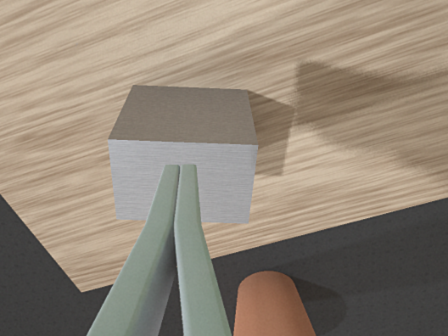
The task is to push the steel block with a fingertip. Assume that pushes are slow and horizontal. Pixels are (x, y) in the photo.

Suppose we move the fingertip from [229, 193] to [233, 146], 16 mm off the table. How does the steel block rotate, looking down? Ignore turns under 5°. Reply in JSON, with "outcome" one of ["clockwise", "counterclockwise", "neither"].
{"outcome": "counterclockwise"}

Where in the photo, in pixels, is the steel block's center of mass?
[186, 149]

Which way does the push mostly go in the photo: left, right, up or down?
up
